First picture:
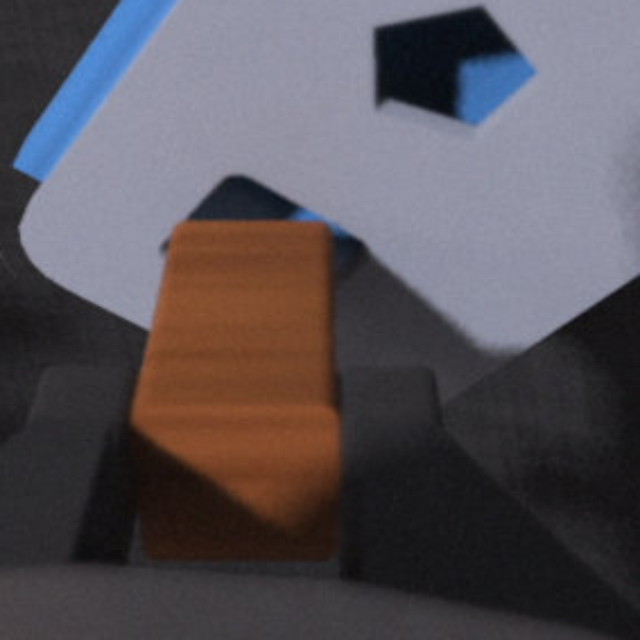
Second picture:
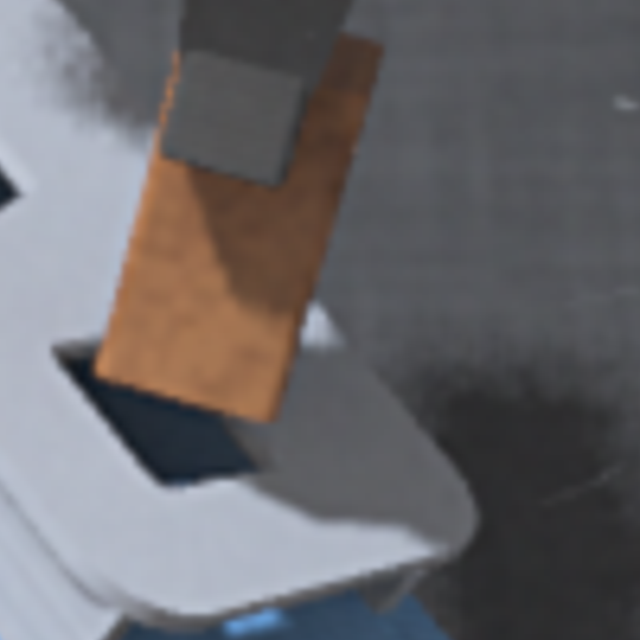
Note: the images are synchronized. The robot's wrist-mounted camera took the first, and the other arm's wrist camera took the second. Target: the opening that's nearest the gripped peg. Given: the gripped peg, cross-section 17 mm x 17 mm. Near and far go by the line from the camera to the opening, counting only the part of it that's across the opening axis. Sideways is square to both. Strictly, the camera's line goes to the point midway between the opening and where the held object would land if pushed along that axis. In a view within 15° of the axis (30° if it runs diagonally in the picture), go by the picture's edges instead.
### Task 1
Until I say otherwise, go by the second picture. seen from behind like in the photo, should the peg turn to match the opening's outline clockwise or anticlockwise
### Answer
clockwise
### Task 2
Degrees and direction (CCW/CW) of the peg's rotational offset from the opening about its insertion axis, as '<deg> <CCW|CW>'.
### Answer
34 CCW
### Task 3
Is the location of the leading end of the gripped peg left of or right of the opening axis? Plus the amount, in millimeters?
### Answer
Left, 0.1 mm
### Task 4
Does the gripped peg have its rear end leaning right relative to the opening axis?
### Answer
No
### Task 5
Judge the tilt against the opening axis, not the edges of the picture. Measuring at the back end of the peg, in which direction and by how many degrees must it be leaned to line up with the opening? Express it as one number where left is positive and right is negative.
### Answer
-20°
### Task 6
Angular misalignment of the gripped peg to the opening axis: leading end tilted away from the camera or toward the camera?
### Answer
Toward
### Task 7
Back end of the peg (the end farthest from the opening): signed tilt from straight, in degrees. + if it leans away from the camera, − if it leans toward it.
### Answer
7°
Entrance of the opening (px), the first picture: [263, 253]
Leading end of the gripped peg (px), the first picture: [253, 289]
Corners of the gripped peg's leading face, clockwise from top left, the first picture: [170, 221], [332, 221], [331, 354], [178, 354]
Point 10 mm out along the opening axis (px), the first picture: [245, 323]
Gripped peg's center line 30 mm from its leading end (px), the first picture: [237, 475]
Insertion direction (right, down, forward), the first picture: [0.16, -0.70, 0.69]
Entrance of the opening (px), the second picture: [167, 406]
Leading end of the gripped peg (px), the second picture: [196, 365]
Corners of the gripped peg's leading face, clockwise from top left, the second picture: [120, 308], [295, 356], [276, 425], [93, 374]
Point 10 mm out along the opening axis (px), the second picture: [223, 331]
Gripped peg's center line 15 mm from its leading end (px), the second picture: [237, 216]
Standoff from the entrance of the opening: 5.4 mm
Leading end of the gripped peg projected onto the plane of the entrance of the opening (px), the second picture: [166, 405]
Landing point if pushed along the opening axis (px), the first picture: [263, 252]
